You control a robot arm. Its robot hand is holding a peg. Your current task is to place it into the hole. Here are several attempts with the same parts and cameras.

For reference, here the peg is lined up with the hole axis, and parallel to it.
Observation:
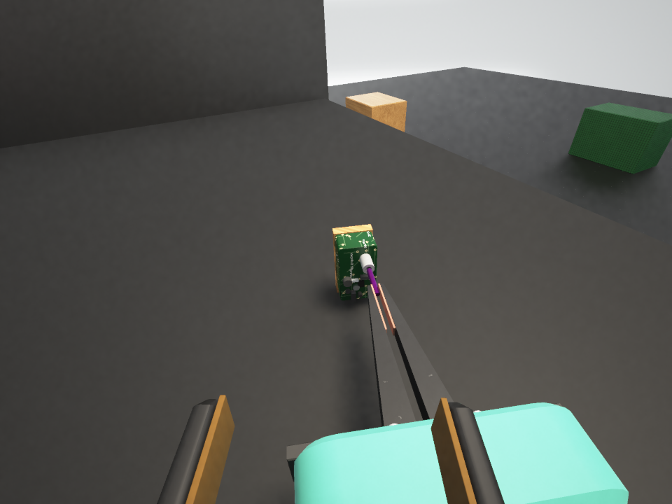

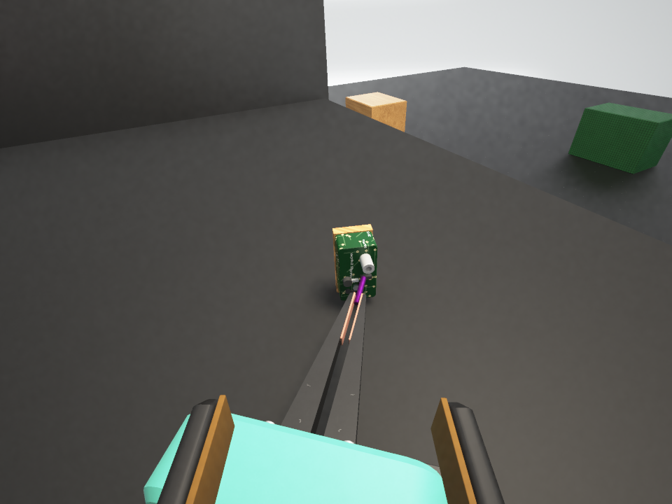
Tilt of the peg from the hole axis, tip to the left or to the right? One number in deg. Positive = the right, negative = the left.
21
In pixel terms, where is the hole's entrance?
[368, 269]
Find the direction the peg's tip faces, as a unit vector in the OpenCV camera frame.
[0.25, -0.59, 0.77]
